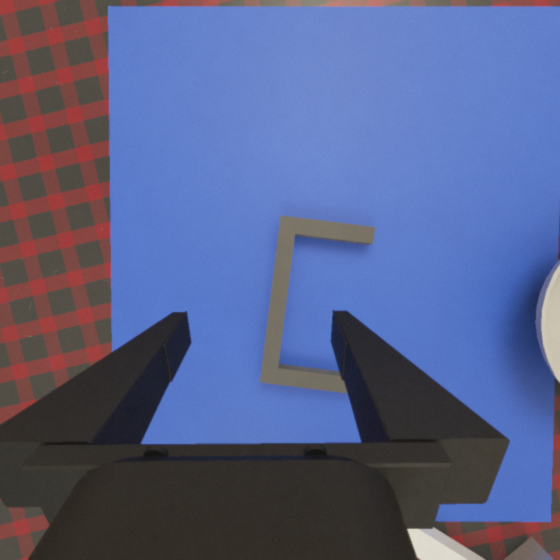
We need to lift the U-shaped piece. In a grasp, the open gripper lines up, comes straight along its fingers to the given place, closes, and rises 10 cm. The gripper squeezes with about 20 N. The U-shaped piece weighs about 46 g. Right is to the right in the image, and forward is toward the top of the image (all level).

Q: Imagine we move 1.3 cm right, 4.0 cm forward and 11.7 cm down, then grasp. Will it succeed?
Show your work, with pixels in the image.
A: Open fingertips: (245, 257) and (322, 256)
Their height above the table: 0.8 cm
Way in: clear.
The fingers overlap it by 0.8 cm from their tips.
Width at the pads: 1.6 cm
Once gripped, the pads press on it head-on.
Weight: about 46 g
Center of mass: (300, 302)
The pads can hold that.
Answer: Yes.

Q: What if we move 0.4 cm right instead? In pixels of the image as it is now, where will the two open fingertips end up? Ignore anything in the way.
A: (197, 327) and (339, 325)

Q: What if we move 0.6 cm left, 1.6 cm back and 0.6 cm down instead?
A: (182, 355) and (317, 354)

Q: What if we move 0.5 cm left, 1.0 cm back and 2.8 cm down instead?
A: (196, 334) and (315, 333)

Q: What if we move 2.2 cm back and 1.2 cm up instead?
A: (181, 382) and (336, 380)

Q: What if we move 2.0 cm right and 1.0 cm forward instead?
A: (231, 306) and (373, 304)

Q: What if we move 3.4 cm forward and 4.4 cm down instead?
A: (211, 260) and (319, 259)

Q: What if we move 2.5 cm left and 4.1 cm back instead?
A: (137, 410) and (278, 409)
